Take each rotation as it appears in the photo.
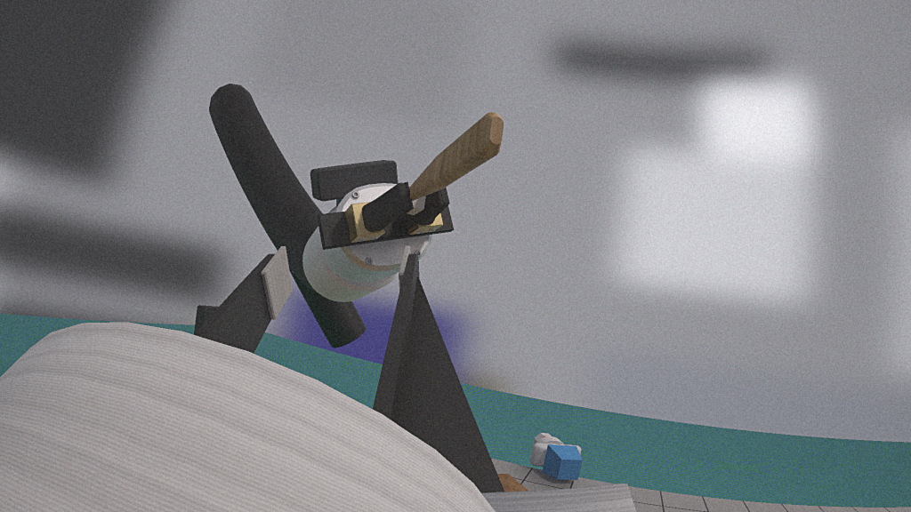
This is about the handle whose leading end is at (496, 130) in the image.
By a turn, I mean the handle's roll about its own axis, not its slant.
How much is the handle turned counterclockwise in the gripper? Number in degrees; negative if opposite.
-19
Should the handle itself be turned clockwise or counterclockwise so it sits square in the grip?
counterclockwise
